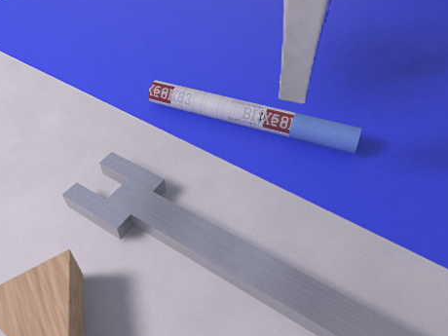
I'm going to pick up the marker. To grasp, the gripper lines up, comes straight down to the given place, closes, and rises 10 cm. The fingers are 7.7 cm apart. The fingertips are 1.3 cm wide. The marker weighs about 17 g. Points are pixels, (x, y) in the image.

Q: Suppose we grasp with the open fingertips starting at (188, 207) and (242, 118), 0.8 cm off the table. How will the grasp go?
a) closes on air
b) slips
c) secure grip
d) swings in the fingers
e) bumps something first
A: e
